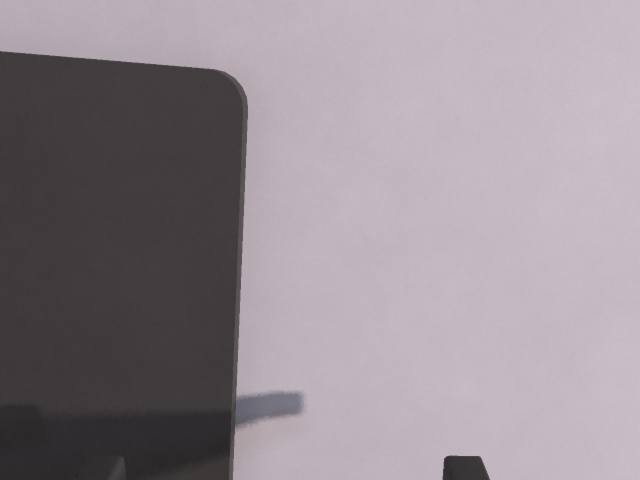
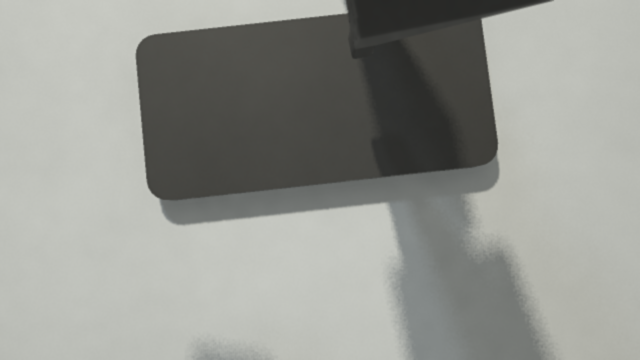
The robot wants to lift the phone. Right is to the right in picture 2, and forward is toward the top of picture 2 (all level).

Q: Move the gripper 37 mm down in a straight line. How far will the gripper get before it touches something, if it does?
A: About 27 mm
